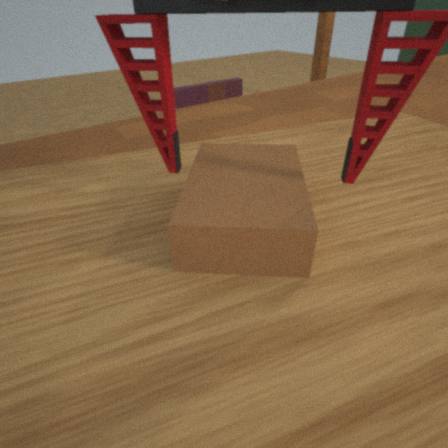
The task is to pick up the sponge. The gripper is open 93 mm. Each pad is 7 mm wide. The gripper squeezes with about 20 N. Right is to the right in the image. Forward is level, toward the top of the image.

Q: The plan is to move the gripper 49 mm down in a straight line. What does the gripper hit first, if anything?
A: The table
